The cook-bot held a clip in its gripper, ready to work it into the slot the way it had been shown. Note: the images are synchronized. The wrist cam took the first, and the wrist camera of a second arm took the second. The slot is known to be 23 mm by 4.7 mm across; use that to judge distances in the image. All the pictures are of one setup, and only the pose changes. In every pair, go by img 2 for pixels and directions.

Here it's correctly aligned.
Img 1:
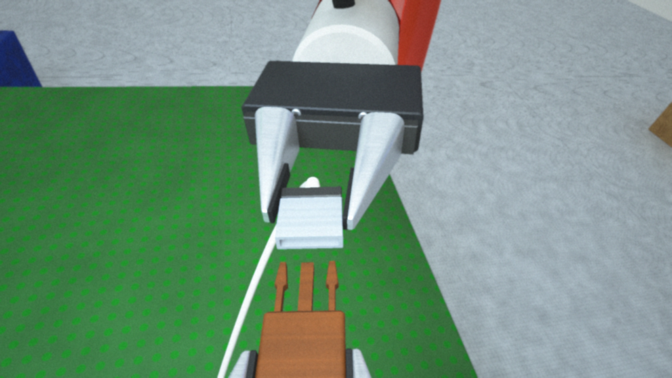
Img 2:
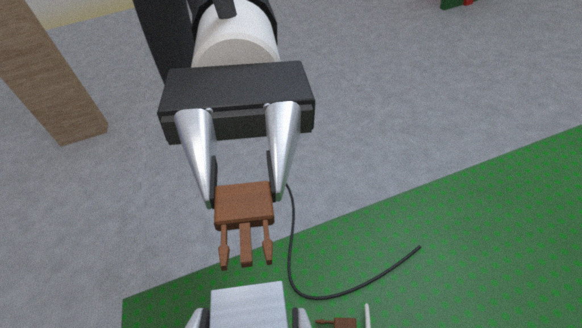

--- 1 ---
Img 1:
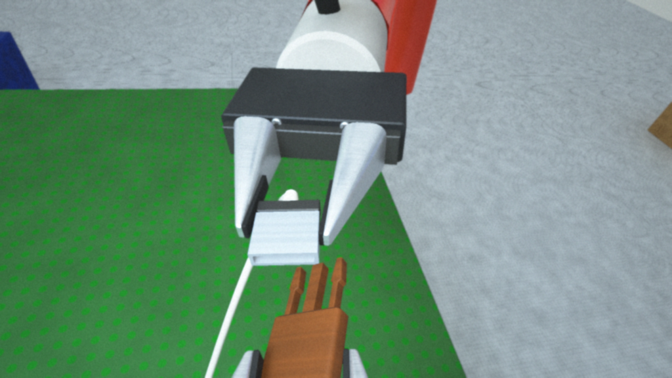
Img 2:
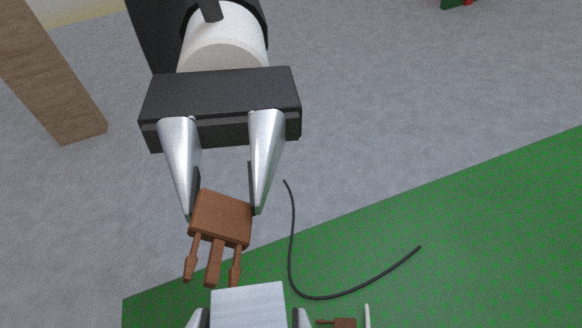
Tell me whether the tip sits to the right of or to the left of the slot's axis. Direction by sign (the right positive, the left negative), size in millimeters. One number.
-14

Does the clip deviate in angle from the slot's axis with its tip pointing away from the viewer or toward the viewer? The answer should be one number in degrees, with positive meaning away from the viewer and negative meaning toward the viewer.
+2
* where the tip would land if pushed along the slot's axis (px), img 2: (209, 295)

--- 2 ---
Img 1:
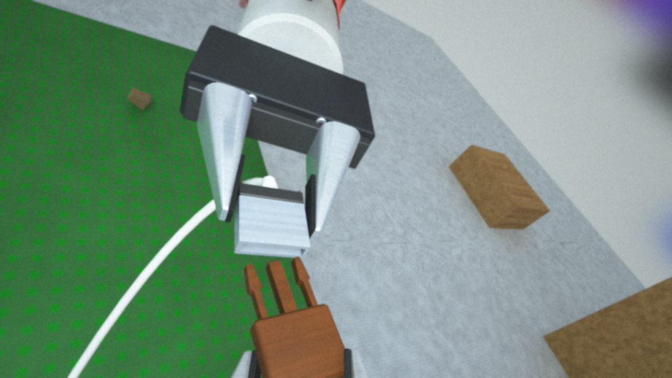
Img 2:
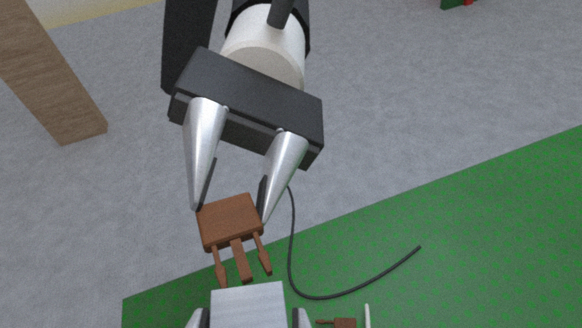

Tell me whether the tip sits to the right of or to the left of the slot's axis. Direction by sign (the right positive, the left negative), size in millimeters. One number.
0
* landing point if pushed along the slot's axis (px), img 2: (248, 292)
